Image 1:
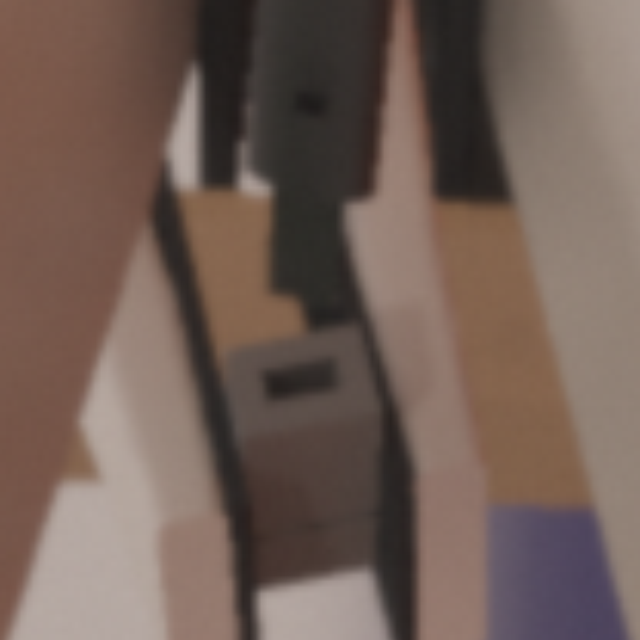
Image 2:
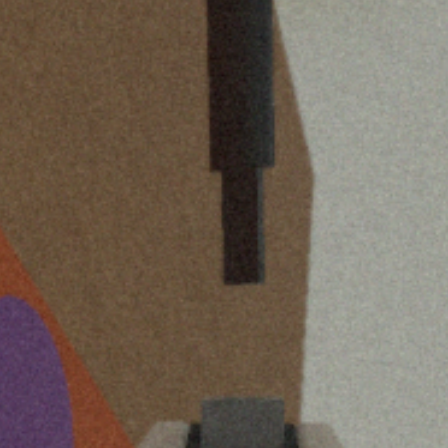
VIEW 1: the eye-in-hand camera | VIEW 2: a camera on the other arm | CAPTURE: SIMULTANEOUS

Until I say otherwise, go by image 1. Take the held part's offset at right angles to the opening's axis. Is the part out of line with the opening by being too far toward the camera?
Yes

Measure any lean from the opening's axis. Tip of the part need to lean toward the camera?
Yes

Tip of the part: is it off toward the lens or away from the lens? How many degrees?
Away from the lens, 2°

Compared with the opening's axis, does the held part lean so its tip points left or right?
Left

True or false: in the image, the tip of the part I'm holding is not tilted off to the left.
False

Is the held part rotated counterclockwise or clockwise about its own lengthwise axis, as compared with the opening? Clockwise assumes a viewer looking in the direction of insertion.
Clockwise
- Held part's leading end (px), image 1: (304, 289)
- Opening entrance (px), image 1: (301, 379)
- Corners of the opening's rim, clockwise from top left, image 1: (260, 371), (335, 356), (342, 388), (267, 402)
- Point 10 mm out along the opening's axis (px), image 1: (301, 301)
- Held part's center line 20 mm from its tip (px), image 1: (315, 117)
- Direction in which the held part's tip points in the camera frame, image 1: [-0.04, 0.67, 0.74]
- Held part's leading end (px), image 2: (244, 284)
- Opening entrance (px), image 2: (242, 398)
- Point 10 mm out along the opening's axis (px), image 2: (243, 312)
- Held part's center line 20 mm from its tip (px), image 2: (240, 107)
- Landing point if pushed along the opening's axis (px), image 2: (243, 397)
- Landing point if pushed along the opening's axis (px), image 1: (304, 394)

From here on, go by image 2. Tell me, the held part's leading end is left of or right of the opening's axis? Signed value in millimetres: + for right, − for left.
0.1
